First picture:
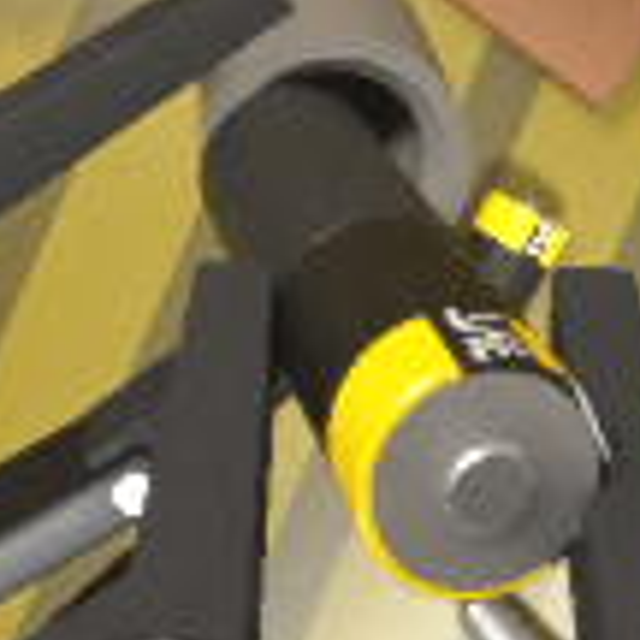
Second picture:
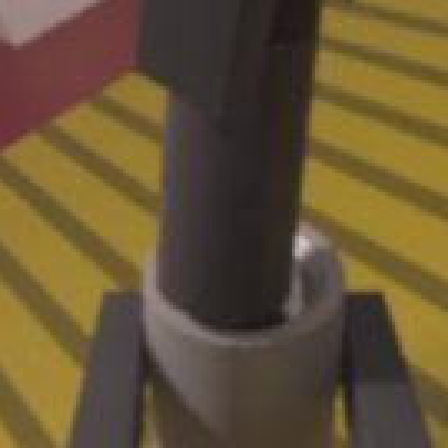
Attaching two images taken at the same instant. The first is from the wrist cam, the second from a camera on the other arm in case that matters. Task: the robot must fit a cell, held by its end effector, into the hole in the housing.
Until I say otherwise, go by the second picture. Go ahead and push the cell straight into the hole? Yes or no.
No. Swing the cell's tail end 4.1° to the left and 8.1° toward the viewer, pivoting on its leading end. Shift the cell 3 mm to the right and 4 mm away from the viewer. Then push it straight in.
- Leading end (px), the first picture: [287, 170]
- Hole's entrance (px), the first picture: [335, 165]
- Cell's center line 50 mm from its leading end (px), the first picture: [424, 387]
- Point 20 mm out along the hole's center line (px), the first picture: [353, 241]
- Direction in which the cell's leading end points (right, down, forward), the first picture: [-0.24, -0.21, 0.95]
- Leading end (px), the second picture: [223, 285]
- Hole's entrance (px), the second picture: [244, 272]
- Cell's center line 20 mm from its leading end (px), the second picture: [233, 151]
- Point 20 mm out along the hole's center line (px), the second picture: [245, 152]
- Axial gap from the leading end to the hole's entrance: 1 mm
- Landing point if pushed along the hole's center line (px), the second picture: [223, 293]
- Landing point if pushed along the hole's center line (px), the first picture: [286, 165]
